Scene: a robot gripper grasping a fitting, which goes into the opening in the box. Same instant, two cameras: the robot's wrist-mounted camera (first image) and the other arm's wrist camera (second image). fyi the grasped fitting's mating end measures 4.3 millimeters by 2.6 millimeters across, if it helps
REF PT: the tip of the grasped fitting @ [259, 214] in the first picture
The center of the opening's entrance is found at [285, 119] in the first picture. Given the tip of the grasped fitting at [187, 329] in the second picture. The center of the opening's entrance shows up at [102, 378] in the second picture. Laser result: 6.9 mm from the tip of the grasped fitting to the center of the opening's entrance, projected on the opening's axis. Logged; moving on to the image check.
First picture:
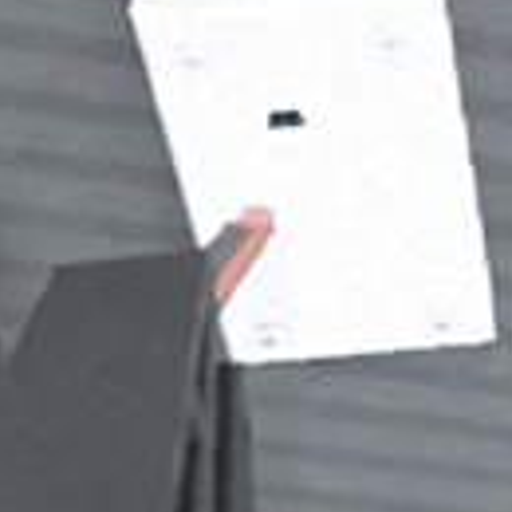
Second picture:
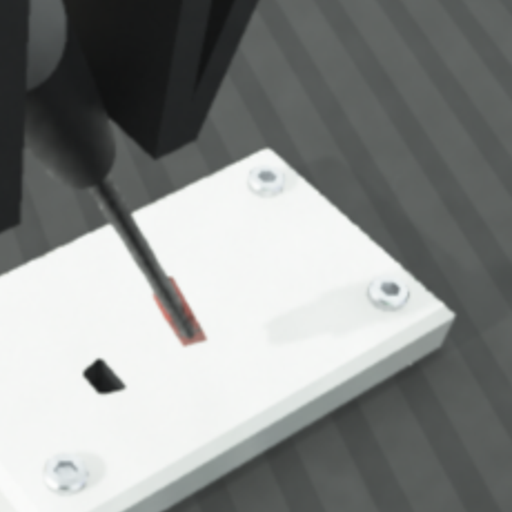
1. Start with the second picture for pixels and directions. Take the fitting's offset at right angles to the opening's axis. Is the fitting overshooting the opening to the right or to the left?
right

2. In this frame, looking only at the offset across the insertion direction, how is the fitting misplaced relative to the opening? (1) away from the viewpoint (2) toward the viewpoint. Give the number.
1

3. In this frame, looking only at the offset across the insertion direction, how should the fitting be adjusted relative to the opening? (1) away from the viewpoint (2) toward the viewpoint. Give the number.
2

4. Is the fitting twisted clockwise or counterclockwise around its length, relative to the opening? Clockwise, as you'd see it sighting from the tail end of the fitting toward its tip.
clockwise

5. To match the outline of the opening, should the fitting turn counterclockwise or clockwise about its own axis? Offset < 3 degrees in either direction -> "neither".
counterclockwise

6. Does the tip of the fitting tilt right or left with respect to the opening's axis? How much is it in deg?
right, 17 degrees

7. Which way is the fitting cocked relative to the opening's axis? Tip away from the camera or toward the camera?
away

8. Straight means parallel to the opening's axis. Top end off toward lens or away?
toward
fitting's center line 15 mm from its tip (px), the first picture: [228, 257]
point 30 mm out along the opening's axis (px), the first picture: [267, 326]
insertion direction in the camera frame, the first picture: [0.01, -0.62, 0.79]
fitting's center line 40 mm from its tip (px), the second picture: [59, 116]
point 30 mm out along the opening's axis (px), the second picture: [129, 146]
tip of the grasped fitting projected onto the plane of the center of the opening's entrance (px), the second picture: [178, 372]
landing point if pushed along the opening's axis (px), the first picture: [263, 170]
